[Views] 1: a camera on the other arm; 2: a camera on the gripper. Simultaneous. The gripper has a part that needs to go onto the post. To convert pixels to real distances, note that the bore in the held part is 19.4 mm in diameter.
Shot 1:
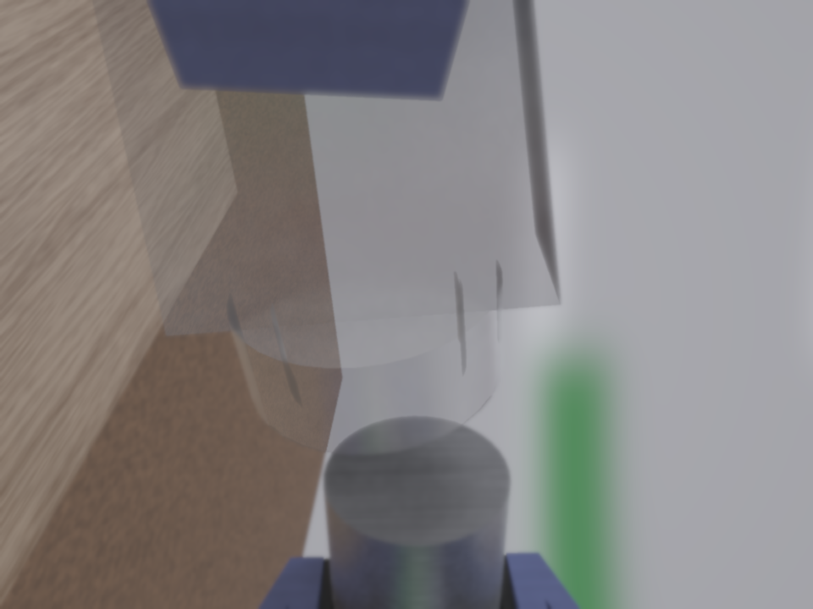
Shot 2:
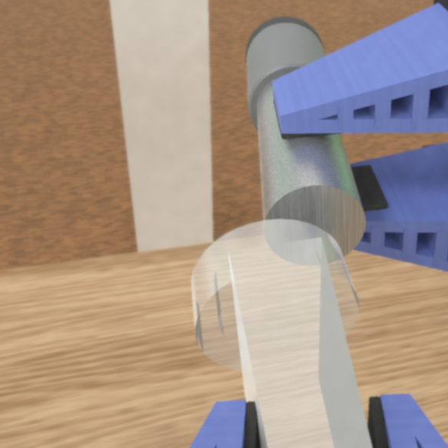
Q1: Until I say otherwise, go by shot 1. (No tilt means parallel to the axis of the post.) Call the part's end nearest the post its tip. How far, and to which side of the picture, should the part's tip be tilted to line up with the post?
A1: 5.2° to the left
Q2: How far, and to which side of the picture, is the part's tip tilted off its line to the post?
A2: 5.2° to the right
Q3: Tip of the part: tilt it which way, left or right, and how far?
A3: 5.2° to the left
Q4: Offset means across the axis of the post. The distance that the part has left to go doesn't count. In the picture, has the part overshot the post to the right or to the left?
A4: It has overshot to the left.
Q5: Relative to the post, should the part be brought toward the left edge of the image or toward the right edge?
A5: It should be brought toward the right edge.
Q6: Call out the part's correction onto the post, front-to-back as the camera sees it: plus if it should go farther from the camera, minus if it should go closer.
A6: -9.3 mm
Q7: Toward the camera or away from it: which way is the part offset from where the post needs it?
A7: Away
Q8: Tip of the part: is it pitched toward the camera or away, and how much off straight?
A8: Away, 6.3°
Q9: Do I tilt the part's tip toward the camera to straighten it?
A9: Yes.
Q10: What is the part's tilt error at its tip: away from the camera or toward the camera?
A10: The tip is off by 6.3° away from the camera.
